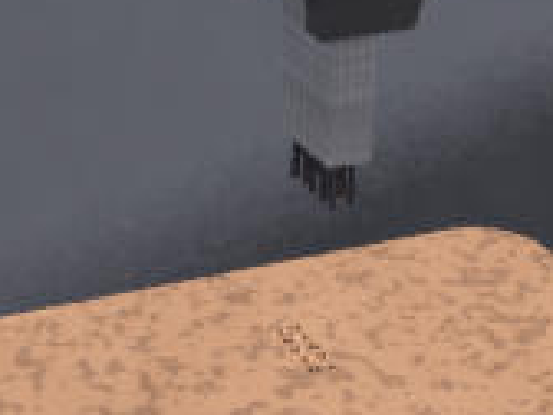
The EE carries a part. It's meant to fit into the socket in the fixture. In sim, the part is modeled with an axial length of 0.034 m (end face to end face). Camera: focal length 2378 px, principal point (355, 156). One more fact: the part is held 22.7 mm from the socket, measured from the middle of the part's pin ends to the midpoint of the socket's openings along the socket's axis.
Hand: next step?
Swing the part's top 2.1° toward the viewer, pivoting on its lower end. Move the part 1.1 mm to the left and 0.6 mm toward the viewer. Then push it straight in.
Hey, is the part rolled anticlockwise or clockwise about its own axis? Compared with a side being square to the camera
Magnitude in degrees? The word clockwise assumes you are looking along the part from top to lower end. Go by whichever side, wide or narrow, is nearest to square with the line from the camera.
anticlockwise, 28.0°
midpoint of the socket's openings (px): (304, 347)
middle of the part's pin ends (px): (322, 190)
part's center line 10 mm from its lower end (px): (325, 116)
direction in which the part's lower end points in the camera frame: [-0.04, 0.91, 0.41]
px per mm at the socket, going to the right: 7.7
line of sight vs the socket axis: 59.3°
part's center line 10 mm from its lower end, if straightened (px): (327, 117)
